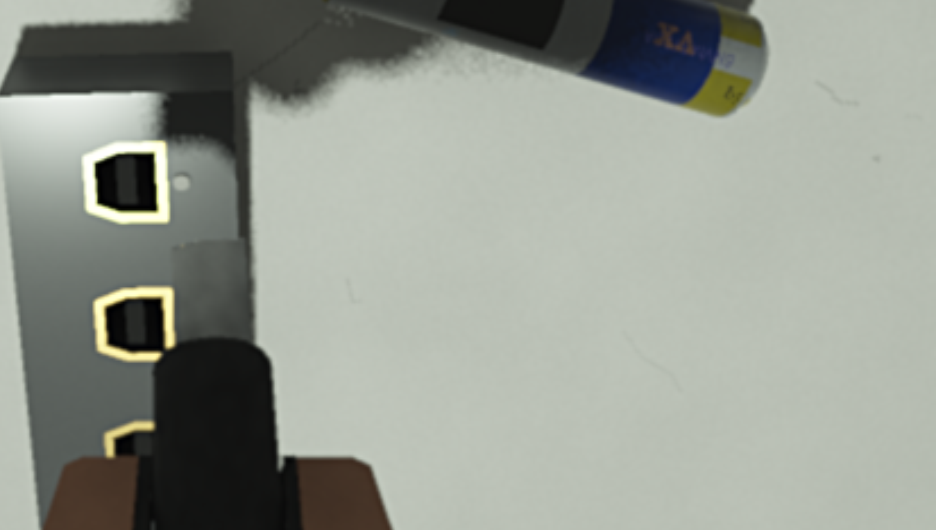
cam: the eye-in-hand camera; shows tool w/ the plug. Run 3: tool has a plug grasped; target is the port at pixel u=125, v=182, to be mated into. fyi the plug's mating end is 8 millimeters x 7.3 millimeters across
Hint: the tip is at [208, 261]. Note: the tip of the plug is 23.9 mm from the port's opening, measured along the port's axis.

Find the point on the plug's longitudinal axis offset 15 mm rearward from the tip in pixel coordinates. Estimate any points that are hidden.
[213, 397]

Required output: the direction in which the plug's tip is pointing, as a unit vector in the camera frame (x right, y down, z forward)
[-0.04, -0.74, 0.68]

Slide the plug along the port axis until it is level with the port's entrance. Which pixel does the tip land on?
[210, 159]

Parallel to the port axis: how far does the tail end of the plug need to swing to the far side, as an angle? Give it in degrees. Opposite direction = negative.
-26

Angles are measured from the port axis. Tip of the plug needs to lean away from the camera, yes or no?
Yes

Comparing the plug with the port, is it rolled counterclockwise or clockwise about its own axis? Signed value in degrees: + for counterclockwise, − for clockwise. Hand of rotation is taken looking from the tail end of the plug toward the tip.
-2

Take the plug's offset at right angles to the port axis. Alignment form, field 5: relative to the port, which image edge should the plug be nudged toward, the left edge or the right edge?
Left edge

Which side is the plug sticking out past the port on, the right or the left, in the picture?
right

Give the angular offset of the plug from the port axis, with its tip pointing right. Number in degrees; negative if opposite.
-5

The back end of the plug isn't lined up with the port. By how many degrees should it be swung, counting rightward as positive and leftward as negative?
-5°

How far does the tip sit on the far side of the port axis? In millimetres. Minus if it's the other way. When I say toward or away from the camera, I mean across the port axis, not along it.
-4.0

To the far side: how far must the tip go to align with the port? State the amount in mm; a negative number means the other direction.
4.0
